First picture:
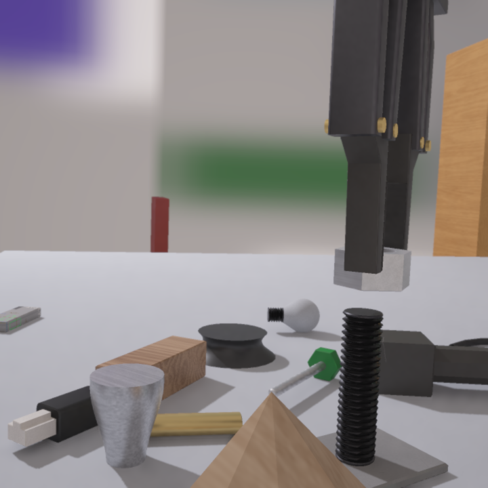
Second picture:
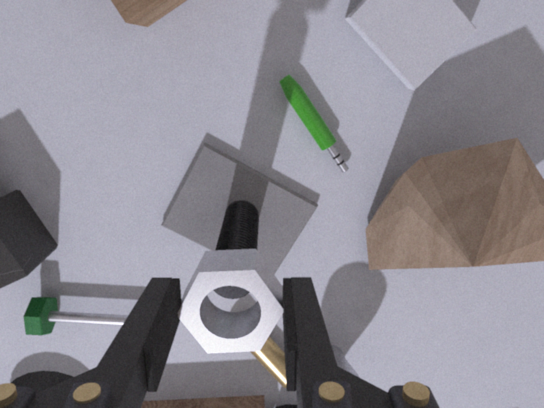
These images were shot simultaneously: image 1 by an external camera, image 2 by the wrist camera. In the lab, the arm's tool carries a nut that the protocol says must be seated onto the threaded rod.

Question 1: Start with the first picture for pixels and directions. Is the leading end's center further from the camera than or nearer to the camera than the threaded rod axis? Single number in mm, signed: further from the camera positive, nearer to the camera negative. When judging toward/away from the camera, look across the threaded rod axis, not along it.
-2.2
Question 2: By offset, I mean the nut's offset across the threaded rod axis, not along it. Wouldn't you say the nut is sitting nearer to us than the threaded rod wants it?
Yes
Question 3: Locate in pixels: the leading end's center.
(371, 285)
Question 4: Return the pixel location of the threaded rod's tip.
(363, 311)
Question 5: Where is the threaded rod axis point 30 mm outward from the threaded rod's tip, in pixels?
(367, 234)
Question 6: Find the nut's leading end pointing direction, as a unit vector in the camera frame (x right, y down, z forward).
[-0.03, 0.99, 0.10]
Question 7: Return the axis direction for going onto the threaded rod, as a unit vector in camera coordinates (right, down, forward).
[-0.04, 0.99, 0.09]
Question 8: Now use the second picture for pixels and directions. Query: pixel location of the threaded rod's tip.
(231, 279)
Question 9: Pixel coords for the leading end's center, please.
(233, 287)
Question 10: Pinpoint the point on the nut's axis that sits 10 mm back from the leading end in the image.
(231, 305)
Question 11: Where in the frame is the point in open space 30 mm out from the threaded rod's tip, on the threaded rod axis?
(223, 334)
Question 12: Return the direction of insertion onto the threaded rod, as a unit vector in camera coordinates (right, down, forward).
[-0.01, -0.33, 0.95]
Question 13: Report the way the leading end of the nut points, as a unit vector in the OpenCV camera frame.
[-0.01, -0.33, 0.95]
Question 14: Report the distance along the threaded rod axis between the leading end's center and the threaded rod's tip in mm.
10.9 mm
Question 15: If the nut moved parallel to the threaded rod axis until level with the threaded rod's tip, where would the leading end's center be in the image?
(236, 271)
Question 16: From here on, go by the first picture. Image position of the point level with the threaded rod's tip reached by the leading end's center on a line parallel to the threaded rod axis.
(369, 313)
